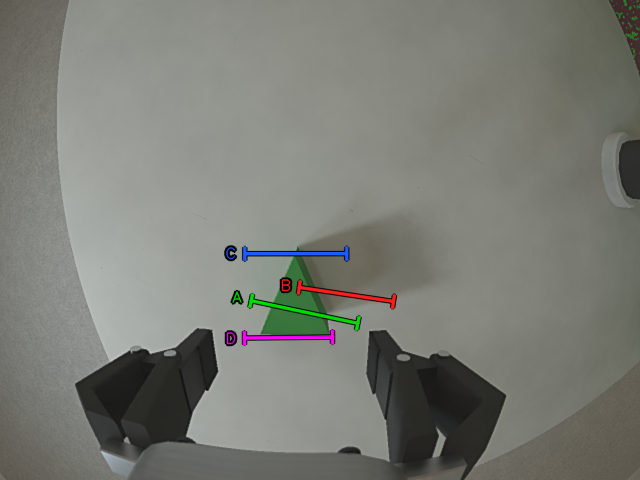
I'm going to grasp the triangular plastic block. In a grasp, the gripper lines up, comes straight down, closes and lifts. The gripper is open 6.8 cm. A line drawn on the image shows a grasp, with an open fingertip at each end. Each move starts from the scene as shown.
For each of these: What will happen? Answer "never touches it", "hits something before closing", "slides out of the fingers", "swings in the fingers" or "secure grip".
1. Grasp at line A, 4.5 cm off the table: never touches it
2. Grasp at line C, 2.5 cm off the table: secure grip
